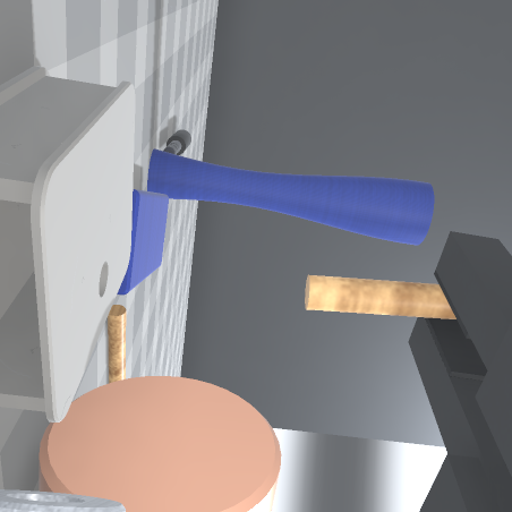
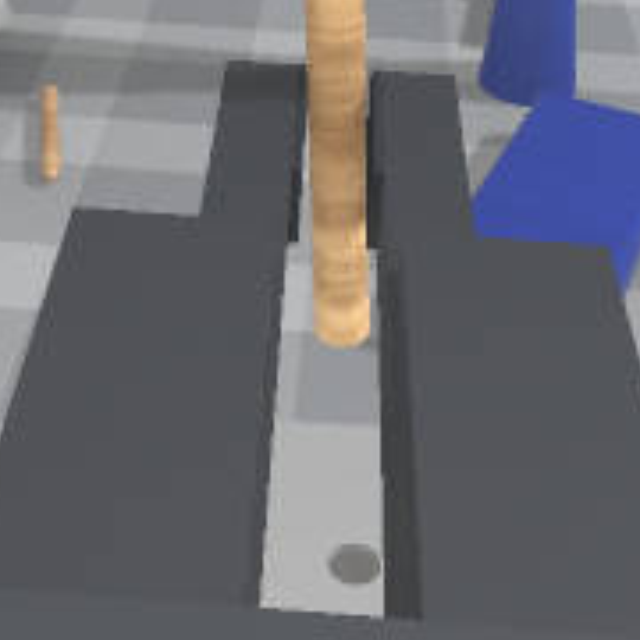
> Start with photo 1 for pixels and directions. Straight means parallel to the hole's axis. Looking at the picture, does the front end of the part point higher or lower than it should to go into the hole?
lower
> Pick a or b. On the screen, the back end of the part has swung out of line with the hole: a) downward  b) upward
b
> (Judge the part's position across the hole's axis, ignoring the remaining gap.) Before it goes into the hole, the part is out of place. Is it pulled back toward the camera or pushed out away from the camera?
Pulled back
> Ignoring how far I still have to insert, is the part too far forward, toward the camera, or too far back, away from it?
It's too far forward.
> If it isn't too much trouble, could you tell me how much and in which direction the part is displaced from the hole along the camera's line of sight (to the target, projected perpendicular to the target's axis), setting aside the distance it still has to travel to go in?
2.6 mm toward the camera
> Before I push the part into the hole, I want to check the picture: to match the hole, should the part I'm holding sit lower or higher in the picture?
lower
